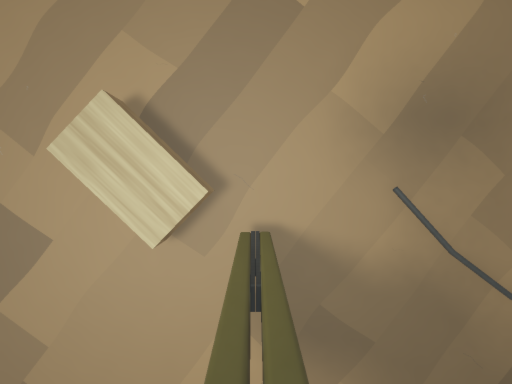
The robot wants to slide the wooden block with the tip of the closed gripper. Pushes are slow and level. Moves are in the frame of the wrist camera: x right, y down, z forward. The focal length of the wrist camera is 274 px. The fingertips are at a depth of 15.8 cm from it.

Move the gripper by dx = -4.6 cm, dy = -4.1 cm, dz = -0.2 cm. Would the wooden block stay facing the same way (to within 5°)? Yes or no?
No

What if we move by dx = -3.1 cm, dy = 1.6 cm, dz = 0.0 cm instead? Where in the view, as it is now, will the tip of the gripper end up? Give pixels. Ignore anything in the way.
[201, 271]
